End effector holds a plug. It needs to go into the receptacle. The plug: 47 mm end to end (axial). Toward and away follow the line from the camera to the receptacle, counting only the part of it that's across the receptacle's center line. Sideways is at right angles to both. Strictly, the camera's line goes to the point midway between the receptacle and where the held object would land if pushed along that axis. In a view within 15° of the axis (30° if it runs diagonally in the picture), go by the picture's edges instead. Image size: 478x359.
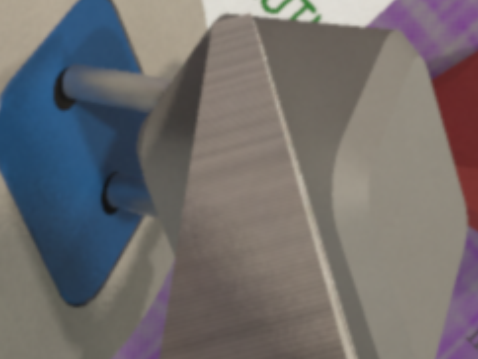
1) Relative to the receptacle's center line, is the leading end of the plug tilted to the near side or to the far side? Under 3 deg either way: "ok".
ok

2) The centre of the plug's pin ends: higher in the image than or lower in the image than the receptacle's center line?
Higher

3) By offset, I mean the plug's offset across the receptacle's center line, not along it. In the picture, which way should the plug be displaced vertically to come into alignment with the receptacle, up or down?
Down

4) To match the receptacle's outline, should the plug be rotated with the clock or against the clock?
against
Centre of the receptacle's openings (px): [90, 142]
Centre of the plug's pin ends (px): [93, 135]
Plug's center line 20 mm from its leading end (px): [212, 162]

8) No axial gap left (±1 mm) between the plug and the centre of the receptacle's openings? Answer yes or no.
Yes
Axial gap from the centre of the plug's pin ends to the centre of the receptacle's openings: 0 mm
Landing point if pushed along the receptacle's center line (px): [92, 135]
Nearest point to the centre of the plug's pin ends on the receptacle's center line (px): [91, 142]
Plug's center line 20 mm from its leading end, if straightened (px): [212, 162]
